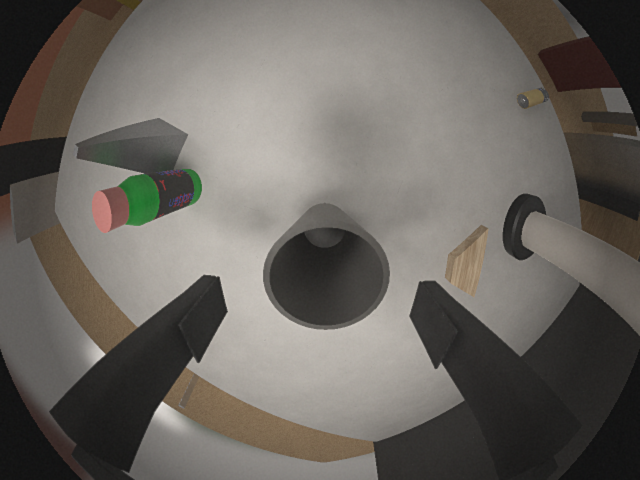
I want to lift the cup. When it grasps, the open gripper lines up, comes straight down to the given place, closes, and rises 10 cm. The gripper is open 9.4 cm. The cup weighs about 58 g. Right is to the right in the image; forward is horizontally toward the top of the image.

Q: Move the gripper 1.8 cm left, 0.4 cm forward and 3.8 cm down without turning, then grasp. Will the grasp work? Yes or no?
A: No

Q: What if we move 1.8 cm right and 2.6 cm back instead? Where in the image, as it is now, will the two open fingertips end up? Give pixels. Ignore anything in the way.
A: (264, 334) and (430, 332)

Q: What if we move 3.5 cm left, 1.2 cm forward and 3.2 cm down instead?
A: (194, 248) and (340, 253)

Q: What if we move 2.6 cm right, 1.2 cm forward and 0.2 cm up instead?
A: (269, 278) and (463, 277)

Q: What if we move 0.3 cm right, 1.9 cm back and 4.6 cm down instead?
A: (258, 281) and (389, 284)

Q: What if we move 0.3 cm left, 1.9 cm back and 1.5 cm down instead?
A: (235, 306) and (393, 311)

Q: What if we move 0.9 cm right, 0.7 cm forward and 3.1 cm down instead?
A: (255, 256) and (410, 260)

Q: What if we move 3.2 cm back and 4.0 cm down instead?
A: (254, 300) and (384, 303)

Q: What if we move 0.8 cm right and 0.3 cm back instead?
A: (239, 301) and (425, 303)
